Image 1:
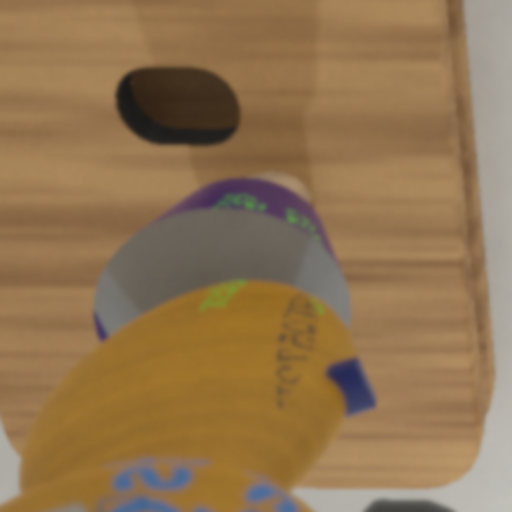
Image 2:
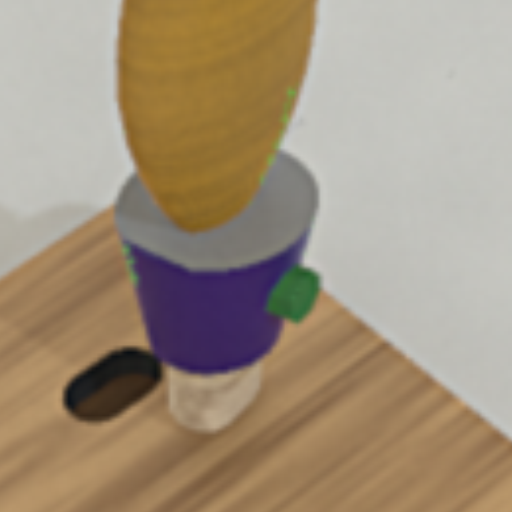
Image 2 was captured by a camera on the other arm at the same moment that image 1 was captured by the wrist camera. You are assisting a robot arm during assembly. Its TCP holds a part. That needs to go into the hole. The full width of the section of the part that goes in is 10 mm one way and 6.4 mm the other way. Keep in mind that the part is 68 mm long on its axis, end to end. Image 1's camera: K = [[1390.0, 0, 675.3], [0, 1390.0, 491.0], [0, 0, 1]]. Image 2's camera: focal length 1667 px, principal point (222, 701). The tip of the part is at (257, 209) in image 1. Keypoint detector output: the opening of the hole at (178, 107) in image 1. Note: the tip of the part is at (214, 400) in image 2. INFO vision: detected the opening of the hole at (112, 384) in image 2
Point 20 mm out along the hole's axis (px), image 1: (91, 205)
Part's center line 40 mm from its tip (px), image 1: (184, 440)
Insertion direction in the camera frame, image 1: [0.01, -0.58, 0.82]
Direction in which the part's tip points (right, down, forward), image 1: [-0.14, -0.53, 0.84]
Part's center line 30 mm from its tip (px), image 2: (218, 109)
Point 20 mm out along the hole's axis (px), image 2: (82, 227)
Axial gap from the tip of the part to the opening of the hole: 1 mm
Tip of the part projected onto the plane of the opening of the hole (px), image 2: (215, 406)
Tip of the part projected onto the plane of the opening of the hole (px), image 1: (259, 205)
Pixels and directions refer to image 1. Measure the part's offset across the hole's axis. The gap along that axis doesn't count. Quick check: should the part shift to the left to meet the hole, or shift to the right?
It should shift to the left.
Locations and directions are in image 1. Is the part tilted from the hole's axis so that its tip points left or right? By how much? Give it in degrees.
Left, 8.9°
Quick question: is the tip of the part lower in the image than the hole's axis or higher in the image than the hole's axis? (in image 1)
Lower
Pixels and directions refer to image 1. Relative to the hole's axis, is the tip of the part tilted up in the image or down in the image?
Down
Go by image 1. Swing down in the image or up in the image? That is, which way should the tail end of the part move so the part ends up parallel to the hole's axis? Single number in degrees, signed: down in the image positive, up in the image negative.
3.2
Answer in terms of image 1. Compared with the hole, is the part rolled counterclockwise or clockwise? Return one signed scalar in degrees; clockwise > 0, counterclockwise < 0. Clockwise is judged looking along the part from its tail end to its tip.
-14.8
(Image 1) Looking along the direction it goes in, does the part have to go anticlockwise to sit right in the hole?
No
